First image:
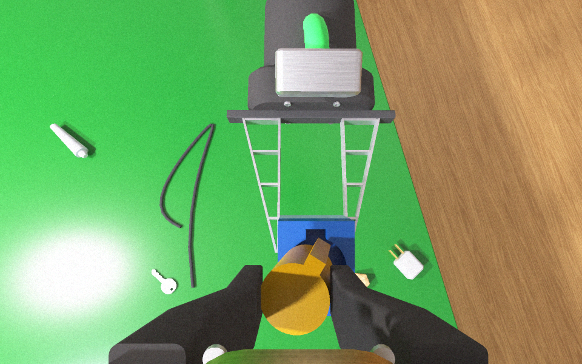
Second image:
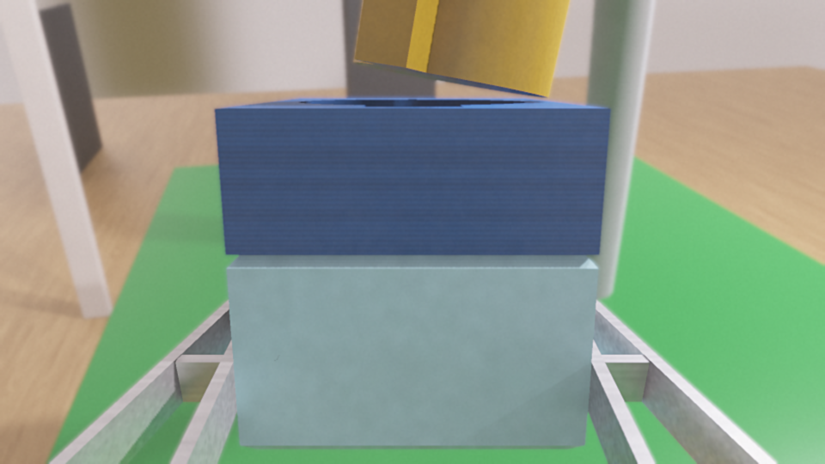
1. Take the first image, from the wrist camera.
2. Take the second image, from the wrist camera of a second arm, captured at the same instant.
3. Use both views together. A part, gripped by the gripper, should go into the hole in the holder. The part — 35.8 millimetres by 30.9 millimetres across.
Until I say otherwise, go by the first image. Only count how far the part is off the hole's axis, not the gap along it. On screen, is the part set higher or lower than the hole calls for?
lower

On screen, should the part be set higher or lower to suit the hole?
higher

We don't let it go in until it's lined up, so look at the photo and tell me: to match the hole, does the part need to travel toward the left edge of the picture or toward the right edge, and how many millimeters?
Toward the right edge, 6.0 mm

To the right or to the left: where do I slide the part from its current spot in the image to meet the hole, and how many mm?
To the right, 6.0 mm

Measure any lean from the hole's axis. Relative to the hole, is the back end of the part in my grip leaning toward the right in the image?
No

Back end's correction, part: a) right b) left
a

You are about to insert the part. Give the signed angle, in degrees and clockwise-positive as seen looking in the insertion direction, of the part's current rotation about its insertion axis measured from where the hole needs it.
+31°
